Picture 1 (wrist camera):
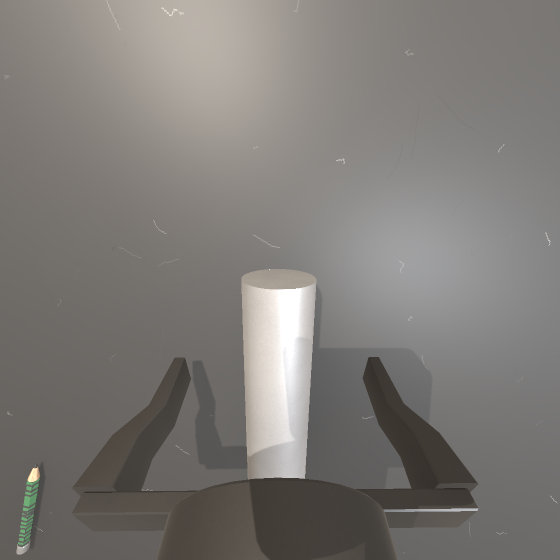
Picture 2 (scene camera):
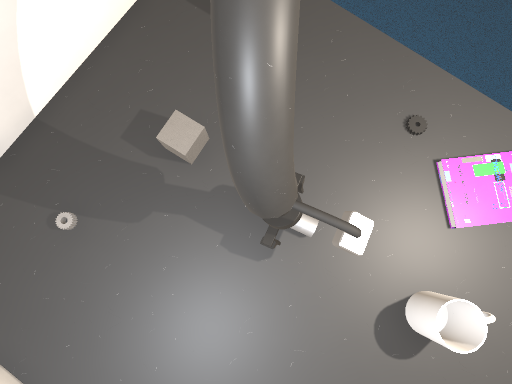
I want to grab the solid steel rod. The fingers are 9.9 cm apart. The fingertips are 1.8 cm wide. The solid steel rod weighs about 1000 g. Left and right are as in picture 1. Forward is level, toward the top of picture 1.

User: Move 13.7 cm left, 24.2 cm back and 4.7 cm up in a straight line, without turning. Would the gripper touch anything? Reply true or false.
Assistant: true
